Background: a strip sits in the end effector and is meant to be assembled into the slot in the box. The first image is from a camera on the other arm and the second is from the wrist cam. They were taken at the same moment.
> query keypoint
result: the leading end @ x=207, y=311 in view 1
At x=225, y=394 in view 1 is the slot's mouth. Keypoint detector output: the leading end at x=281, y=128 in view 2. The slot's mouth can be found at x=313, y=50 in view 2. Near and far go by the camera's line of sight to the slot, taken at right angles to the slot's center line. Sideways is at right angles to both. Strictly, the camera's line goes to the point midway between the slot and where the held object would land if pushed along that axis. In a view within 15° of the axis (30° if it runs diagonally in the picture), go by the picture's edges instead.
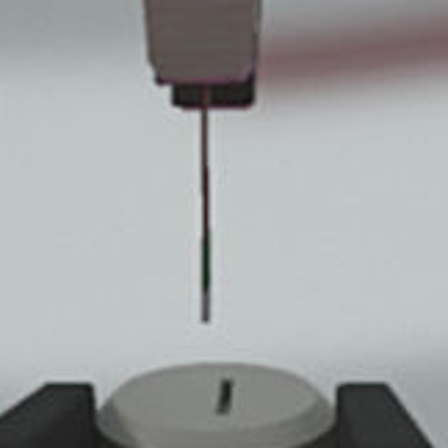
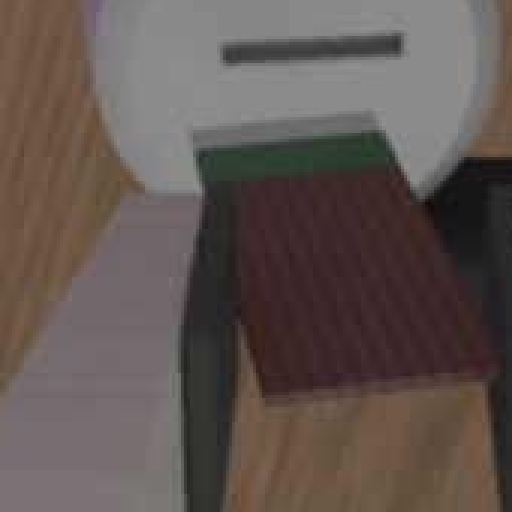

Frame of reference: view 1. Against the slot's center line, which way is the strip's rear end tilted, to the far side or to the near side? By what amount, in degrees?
far side, 1 deg
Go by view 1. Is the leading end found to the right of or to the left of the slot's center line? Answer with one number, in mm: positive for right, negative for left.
-2.2
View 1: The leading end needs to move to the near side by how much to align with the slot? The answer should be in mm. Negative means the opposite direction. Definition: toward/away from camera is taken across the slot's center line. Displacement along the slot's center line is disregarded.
+4.1
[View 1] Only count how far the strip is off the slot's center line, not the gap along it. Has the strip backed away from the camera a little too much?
Yes
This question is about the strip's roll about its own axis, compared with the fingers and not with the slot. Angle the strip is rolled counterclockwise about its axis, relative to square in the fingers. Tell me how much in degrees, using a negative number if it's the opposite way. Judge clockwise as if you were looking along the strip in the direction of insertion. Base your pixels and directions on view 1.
+3
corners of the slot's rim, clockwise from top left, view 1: x=221, y=377, x=233, y=377, x=229, y=413, x=215, y=413
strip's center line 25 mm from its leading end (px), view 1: x=205, y=118
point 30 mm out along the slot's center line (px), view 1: x=222, y=161
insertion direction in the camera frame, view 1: [0.00, 0.96, 0.28]
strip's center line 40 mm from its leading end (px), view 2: x=380, y=369
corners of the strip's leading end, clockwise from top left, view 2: x=188, y=130, x=372, y=111, x=373, y=126, x=189, y=145
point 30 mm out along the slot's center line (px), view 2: x=390, y=192
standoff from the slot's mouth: 10.1 mm
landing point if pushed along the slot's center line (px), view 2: x=261, y=84
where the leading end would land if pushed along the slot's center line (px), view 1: x=208, y=384
